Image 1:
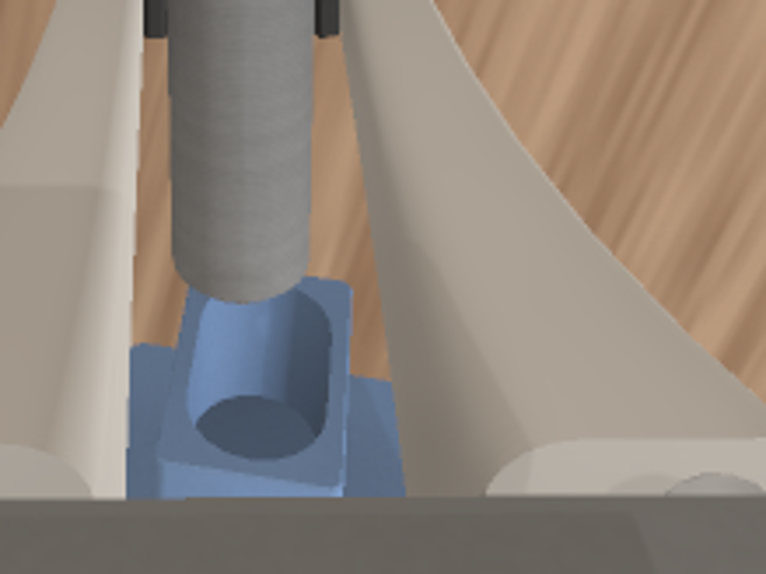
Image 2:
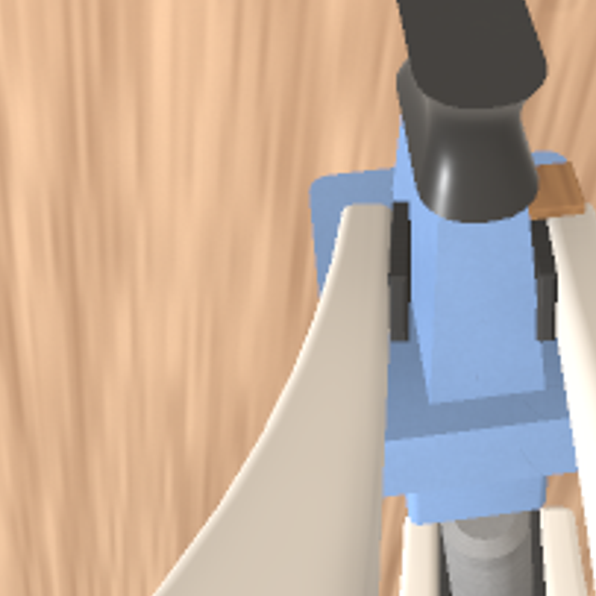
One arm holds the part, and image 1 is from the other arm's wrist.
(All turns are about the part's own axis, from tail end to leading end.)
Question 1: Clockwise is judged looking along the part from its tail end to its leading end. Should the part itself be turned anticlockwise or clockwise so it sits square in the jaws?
clockwise
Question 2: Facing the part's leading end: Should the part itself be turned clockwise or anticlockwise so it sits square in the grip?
anticlockwise
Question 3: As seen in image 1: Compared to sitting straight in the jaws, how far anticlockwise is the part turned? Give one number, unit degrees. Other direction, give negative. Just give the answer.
-8.1
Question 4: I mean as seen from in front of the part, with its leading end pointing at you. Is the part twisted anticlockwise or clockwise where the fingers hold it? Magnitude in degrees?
clockwise, 8.1 degrees
